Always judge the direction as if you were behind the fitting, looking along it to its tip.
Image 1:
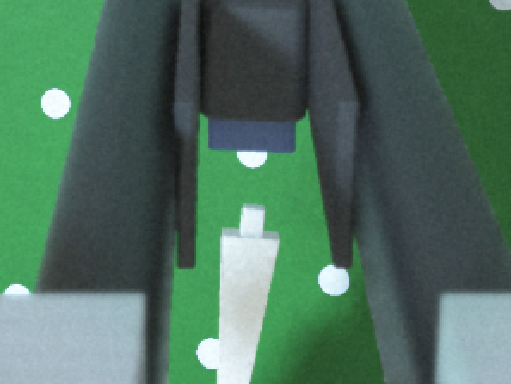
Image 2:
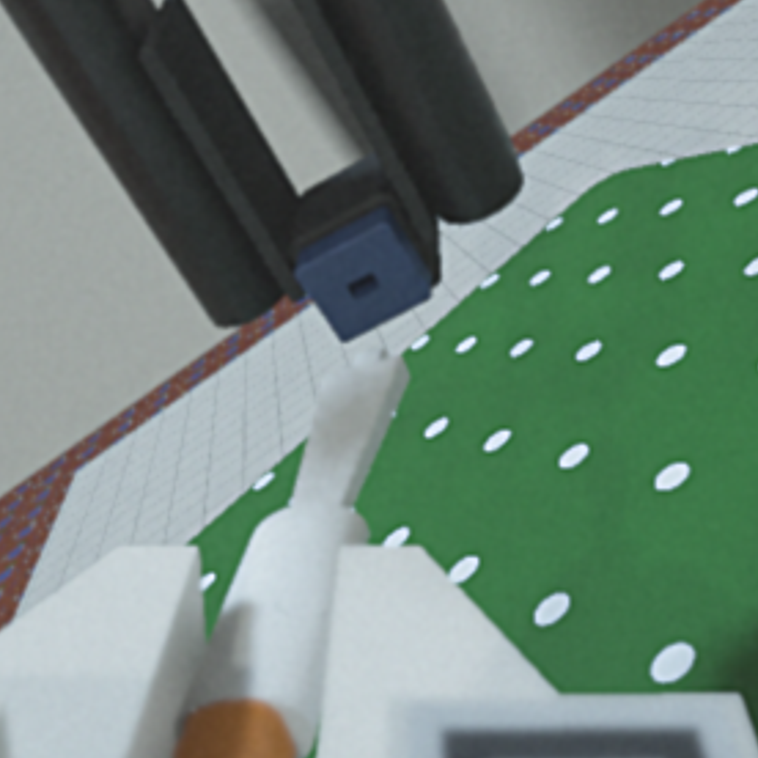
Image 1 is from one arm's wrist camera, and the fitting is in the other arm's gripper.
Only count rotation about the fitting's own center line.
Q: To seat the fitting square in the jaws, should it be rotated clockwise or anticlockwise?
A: Clockwise
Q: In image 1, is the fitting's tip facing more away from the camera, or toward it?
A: Toward
